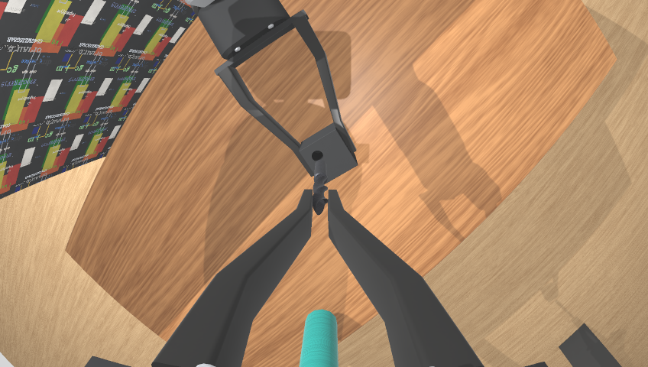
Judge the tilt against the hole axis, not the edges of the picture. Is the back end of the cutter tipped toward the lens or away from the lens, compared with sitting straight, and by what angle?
Toward the lens, 7°

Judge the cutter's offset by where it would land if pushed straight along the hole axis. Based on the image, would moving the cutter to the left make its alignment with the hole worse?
No

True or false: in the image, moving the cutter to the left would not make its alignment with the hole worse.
True
